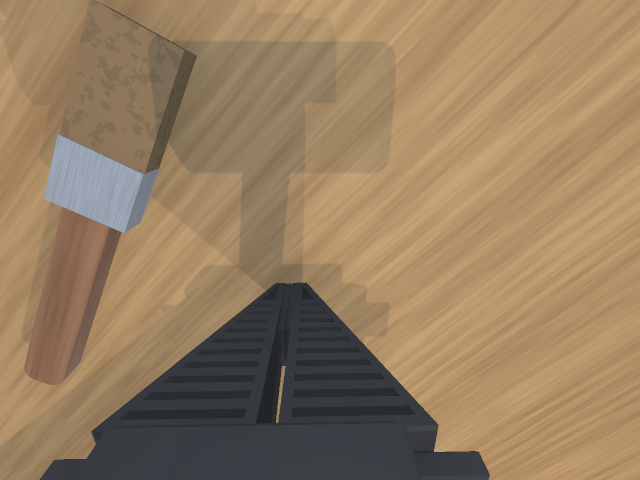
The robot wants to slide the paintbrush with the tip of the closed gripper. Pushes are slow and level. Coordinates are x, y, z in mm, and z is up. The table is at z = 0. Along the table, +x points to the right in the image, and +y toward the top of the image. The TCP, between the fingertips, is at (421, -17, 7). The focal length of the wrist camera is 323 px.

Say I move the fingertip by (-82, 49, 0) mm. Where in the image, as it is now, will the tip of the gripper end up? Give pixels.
(79, 193)

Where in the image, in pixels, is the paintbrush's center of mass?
(94, 217)

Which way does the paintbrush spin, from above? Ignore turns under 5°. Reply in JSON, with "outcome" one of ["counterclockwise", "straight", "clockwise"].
{"outcome": "counterclockwise"}

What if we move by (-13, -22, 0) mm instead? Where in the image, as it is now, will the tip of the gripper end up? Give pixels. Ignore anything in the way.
(266, 338)

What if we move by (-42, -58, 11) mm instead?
(206, 415)

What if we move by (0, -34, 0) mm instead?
(294, 359)

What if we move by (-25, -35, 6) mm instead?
(241, 370)
